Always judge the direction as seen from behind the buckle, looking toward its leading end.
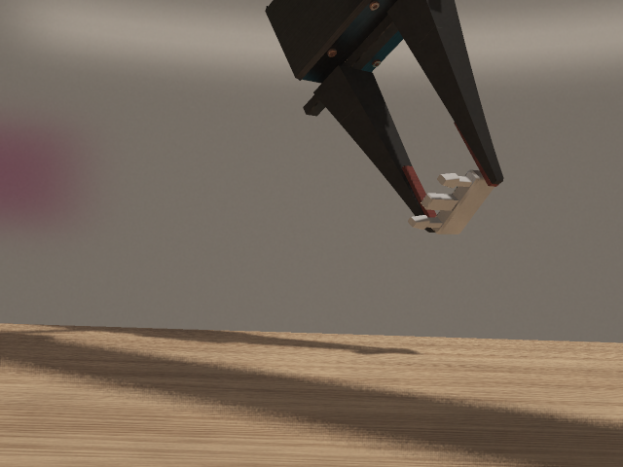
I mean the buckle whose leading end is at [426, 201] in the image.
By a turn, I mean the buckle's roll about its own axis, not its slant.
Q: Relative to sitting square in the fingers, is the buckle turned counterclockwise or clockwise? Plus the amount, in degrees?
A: clockwise, 17°
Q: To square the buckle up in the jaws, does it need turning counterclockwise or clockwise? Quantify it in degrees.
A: counterclockwise, 17°
